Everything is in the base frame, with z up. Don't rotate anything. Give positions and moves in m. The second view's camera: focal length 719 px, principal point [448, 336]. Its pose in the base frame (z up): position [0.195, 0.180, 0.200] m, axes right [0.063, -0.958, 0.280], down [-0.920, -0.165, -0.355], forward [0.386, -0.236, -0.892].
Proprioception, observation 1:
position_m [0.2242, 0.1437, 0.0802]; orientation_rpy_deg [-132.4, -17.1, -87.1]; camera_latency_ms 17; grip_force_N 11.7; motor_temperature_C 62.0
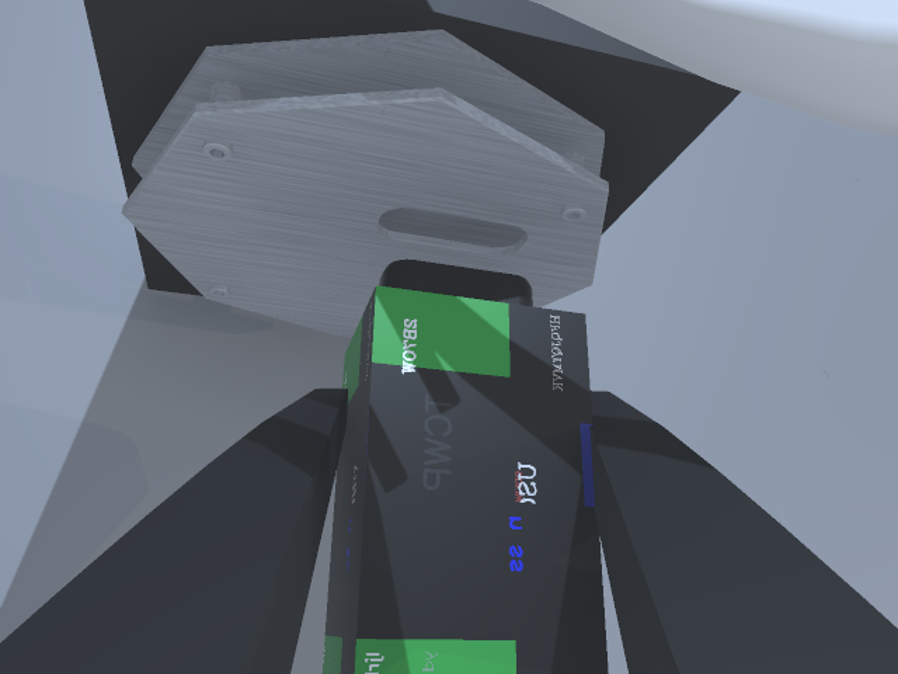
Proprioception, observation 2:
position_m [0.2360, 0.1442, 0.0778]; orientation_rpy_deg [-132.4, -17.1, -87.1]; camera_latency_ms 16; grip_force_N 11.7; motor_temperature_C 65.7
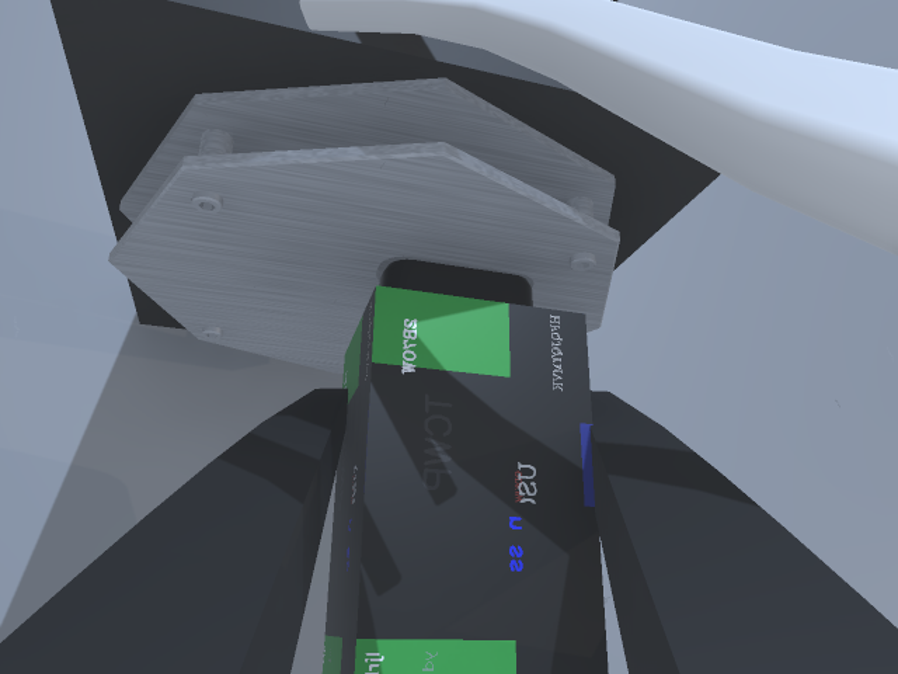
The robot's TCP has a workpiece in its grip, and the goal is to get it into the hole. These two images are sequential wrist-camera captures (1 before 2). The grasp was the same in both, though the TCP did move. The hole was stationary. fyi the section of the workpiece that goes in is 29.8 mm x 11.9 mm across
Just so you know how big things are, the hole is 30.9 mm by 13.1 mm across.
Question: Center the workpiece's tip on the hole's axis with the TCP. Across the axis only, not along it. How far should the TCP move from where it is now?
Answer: [0.0000, 0.0001, -0.0004]
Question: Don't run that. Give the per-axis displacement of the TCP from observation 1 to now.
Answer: [0.0118, 0.0005, -0.0024]
